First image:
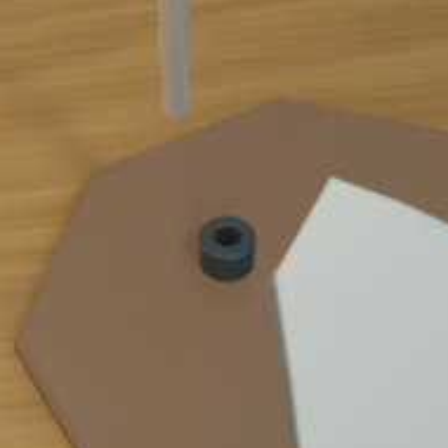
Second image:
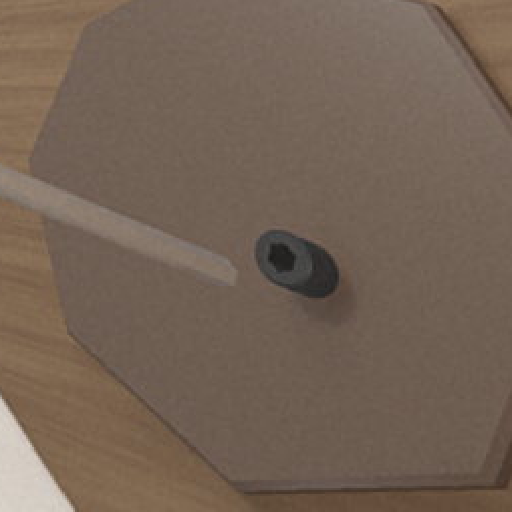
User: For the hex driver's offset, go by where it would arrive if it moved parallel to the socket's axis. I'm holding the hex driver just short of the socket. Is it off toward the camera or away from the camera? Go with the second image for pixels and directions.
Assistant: It's off toward the camera.
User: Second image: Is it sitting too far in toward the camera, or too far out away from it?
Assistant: Too far in toward the camera
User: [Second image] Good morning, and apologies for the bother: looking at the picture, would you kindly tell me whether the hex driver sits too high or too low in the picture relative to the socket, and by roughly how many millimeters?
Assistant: Too low, by 5.1 mm
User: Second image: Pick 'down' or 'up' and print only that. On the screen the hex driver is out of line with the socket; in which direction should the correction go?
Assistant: up
